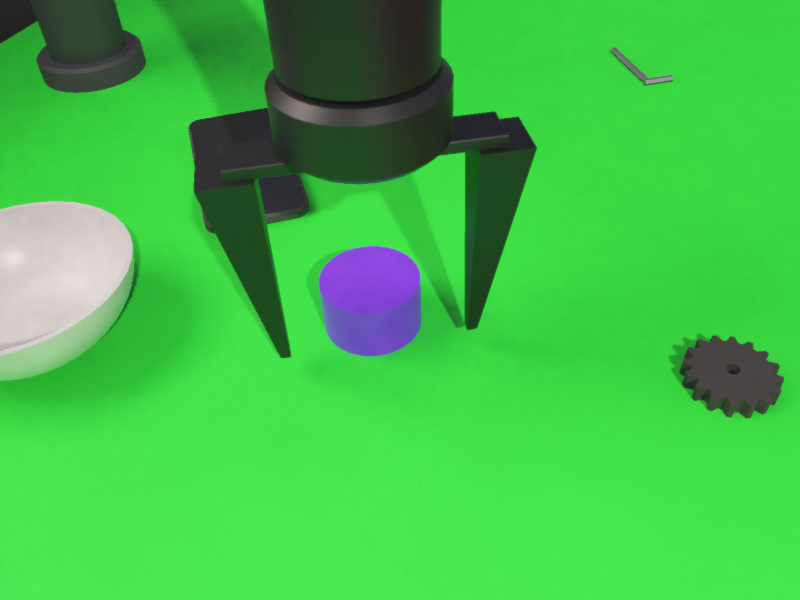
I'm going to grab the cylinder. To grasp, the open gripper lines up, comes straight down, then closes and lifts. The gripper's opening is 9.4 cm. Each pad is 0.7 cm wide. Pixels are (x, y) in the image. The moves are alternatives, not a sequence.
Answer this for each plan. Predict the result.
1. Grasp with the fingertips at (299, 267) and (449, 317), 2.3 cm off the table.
It's held firmly, and lifts cleanly.
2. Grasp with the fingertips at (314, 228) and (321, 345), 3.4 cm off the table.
The fingers miss it, and close on air.
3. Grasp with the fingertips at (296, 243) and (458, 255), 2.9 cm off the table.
A finger catches its edge, and pushes it aside.
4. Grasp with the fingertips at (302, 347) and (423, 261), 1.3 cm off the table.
It's held firmly, and lifts cleanly.
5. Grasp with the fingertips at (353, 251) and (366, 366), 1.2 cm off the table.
It's held firmly, and lifts cleanly.
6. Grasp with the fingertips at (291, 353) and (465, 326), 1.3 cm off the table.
It slips out as the fingers close.
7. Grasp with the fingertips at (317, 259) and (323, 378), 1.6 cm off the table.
A finger catches its edge, and pushes it aside.
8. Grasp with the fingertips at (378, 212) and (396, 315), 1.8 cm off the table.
A finger hits the cylinder on the way in.
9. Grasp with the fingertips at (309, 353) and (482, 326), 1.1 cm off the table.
A finger catches its edge, and pushes it aside.
